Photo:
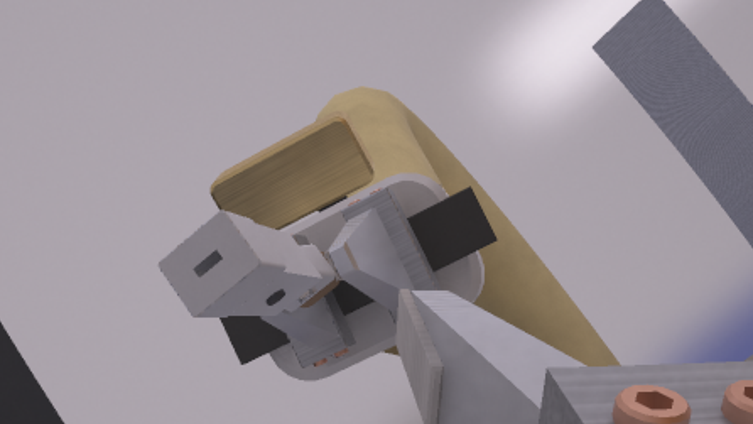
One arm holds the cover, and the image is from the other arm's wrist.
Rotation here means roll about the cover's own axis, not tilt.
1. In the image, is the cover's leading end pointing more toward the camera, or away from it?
Toward
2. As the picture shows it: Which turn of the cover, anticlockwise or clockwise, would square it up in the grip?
Clockwise
